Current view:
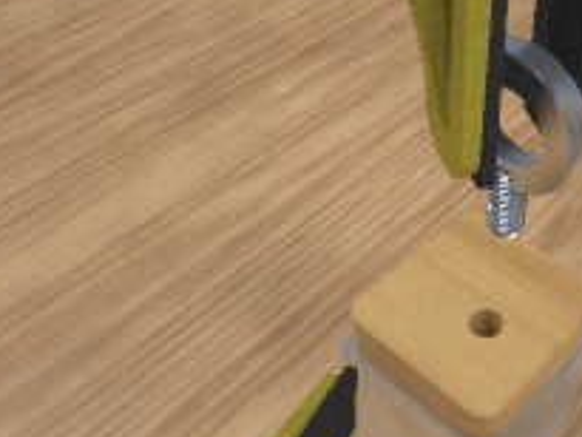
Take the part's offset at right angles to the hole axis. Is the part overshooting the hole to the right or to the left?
right
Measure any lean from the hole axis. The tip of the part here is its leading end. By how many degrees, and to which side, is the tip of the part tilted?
2° to the right
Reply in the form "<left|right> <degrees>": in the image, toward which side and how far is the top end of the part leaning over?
left 2
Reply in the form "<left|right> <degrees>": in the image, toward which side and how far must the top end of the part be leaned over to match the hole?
right 2
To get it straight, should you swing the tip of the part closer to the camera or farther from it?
closer
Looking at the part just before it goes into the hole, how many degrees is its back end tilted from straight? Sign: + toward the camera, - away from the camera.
+2°
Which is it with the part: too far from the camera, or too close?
Too far from the camera, 3.5 mm.
